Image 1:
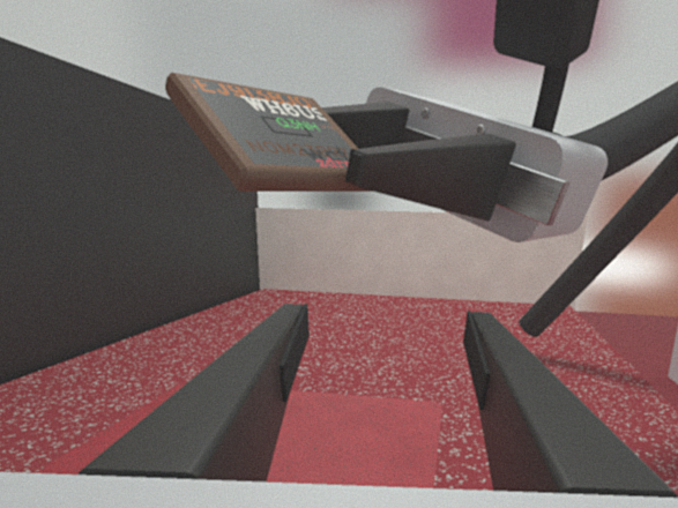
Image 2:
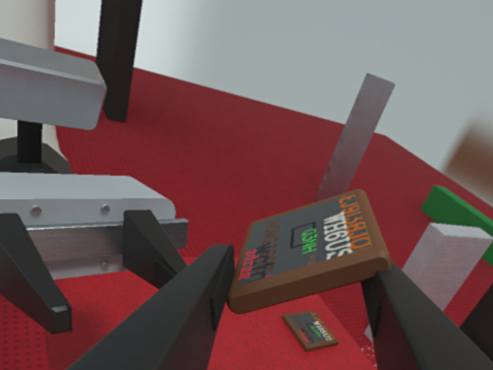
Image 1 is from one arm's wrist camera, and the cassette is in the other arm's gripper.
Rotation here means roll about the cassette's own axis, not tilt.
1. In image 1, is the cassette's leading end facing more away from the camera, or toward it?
Toward

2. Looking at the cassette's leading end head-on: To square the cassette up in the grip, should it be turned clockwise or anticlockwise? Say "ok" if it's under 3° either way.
Anticlockwise

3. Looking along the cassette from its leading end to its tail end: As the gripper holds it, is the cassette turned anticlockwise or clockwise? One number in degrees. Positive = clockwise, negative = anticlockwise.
21

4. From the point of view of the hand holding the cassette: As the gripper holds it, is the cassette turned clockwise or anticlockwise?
Anticlockwise
